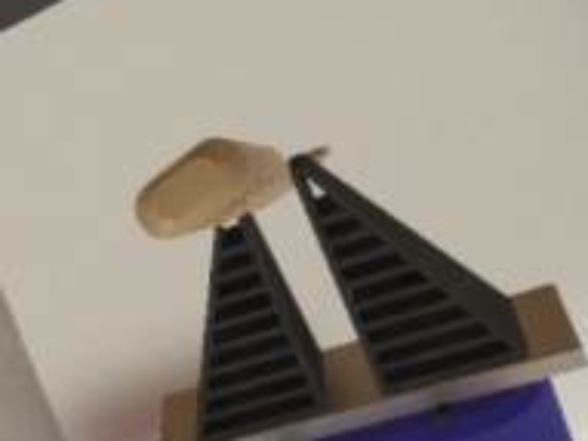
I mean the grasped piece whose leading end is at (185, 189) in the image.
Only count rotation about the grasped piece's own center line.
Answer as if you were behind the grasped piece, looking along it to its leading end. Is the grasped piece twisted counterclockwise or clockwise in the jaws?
Clockwise
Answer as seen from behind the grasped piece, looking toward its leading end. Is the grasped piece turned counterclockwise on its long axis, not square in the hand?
No
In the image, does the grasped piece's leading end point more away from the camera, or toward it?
Toward
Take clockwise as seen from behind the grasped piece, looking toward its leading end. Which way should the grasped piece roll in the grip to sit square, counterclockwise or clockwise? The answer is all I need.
Counterclockwise
